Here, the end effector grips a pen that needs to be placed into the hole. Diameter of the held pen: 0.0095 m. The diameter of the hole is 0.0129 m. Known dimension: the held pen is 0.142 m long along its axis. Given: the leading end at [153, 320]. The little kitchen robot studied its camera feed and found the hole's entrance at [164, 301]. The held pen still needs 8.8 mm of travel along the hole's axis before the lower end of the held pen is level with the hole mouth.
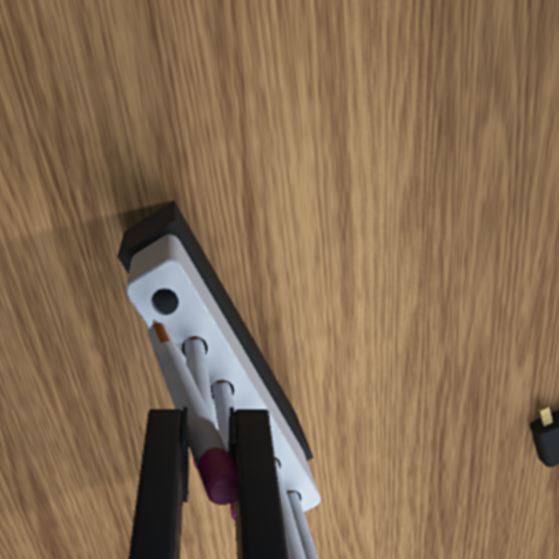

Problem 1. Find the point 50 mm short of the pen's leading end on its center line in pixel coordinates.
[170, 360]
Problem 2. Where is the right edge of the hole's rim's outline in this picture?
[178, 302]
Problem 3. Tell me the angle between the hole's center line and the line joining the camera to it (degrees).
18 degrees
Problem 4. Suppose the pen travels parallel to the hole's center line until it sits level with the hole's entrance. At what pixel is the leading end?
[154, 314]
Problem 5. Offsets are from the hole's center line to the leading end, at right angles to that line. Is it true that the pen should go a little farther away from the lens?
No
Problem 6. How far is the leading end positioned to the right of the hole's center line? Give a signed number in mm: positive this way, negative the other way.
-5
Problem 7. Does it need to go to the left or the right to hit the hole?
right
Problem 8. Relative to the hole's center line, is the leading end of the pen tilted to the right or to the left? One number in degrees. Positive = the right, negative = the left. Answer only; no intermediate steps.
-8
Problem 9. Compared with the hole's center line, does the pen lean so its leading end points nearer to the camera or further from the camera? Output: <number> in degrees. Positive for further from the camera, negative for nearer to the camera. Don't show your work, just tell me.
3
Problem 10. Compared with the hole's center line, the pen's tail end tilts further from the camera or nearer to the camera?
Nearer
